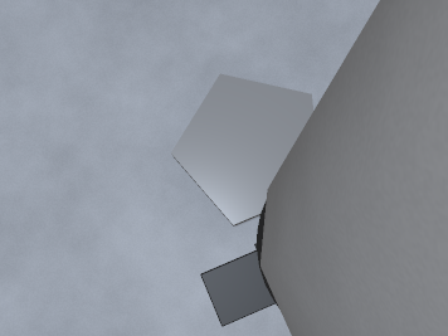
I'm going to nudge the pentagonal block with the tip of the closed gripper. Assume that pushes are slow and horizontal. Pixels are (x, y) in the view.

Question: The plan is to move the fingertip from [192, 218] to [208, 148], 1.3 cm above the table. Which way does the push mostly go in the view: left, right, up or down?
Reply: up

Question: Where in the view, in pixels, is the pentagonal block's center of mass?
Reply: [251, 149]

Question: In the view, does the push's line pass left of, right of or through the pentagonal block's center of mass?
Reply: Left of it

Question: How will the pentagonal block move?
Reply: It slides, and turns clockwise by about 25° (seen from above).
